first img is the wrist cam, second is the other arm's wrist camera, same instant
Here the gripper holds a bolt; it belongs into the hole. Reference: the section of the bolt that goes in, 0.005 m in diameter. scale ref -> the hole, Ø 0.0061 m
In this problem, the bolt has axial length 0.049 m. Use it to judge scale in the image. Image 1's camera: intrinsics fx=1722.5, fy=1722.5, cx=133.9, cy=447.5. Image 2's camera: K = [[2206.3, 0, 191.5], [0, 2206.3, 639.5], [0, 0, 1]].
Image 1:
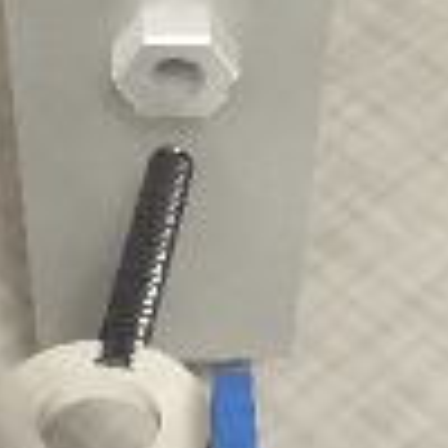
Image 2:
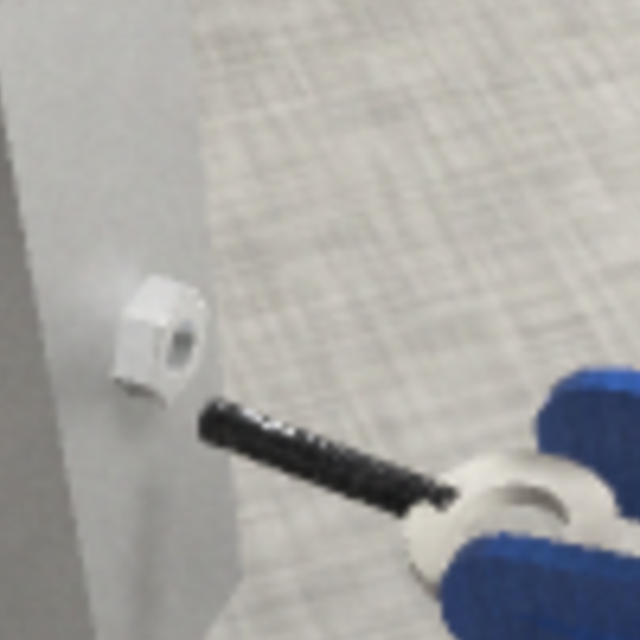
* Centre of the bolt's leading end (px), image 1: (172, 162)
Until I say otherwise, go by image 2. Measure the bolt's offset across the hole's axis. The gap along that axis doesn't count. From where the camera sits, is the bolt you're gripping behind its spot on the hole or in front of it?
Behind
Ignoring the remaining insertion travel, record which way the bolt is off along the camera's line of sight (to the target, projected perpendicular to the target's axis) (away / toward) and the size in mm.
Away, 6.6 mm
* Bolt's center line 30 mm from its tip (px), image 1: (117, 365)
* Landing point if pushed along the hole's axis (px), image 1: (171, 142)
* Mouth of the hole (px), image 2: (181, 347)
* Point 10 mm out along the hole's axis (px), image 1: (177, 154)
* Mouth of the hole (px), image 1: (175, 80)
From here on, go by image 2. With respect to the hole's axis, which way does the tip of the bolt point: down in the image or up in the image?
Up
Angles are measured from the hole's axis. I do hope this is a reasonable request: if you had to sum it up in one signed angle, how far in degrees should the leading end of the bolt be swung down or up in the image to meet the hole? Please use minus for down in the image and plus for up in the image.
-3°
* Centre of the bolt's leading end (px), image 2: (210, 420)
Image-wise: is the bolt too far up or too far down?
Too far down
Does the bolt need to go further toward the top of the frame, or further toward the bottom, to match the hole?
Further toward the top
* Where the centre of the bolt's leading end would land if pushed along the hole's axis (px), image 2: (187, 412)
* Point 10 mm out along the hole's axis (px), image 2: (267, 373)
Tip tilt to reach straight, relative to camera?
13° toward the camera.
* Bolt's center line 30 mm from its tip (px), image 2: (440, 507)
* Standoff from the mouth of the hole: 2.8 mm
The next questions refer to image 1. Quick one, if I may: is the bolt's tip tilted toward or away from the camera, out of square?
Away
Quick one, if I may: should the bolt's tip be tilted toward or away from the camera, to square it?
Toward
